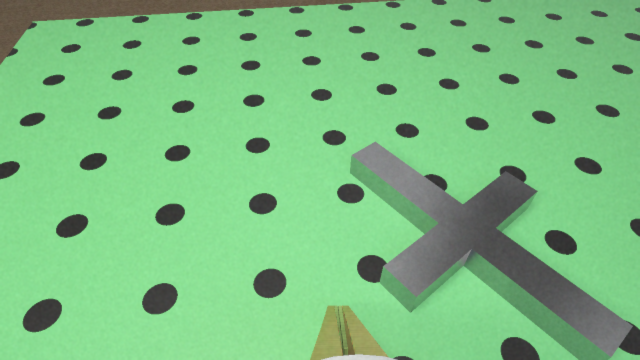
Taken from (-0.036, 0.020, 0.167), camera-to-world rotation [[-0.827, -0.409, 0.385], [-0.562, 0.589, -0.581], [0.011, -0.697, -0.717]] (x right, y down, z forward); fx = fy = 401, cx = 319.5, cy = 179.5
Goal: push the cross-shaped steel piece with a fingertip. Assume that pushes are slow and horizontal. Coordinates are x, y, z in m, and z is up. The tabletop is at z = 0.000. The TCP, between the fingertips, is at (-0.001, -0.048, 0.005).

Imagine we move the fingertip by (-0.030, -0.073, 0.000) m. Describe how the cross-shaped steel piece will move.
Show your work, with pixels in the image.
The push goes from (337, 318) to (466, 236).
In the image, it goes mostly right.
The center of mass is at (463, 234).
The push's line passes through the center of mass.
Pushing right, through the center of mass, slides it with almost no turn.
Answer: It slides along with almost no turn.

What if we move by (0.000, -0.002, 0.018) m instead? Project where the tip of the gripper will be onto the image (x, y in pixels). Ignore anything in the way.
(342, 294)
